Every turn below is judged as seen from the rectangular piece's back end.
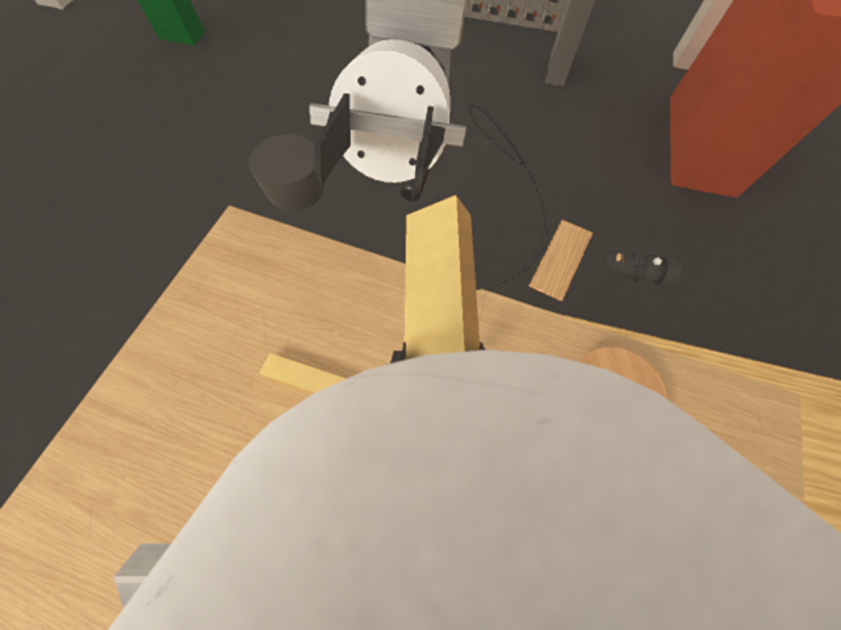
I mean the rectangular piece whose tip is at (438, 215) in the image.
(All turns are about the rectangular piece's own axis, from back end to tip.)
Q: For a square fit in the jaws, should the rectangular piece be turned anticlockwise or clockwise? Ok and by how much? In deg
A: 31° clockwise
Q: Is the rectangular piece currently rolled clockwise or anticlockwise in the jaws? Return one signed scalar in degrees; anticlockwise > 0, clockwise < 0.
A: 31
